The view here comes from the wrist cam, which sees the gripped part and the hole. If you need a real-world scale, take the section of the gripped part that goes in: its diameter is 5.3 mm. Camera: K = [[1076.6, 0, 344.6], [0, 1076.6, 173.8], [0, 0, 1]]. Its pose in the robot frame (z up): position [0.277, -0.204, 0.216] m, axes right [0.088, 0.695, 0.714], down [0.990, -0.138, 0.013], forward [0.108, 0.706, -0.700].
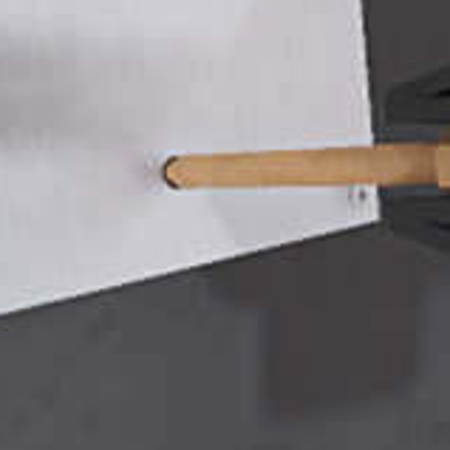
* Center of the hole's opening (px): (176, 172)
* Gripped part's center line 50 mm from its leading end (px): (420, 163)
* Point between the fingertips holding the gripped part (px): (428, 160)
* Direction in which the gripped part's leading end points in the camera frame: [-0.74, 0.02, 0.67]
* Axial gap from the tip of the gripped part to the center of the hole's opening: 1 mm
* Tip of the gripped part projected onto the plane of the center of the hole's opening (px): (167, 172)
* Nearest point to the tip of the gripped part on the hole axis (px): (181, 172)
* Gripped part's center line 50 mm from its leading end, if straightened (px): (411, 177)
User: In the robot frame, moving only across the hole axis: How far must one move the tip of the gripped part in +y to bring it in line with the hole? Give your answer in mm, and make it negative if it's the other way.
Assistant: 2
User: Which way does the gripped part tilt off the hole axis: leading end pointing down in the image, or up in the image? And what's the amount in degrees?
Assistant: Down, 2 deg
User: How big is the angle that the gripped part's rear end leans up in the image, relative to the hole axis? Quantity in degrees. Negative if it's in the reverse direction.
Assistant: 2
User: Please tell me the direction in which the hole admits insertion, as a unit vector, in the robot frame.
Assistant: [0.00, 0.00, -1.00]
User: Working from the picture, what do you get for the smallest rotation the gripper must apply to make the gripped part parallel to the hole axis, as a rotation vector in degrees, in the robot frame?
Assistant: [2, 2, 0]
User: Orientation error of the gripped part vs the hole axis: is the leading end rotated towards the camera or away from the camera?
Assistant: Towards
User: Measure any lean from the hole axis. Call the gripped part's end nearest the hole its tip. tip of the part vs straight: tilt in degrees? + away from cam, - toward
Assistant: -2°
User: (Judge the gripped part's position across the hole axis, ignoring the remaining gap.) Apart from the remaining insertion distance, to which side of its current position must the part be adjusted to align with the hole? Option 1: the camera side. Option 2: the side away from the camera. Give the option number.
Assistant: 2
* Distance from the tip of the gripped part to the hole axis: 2 mm
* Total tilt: 3 deg
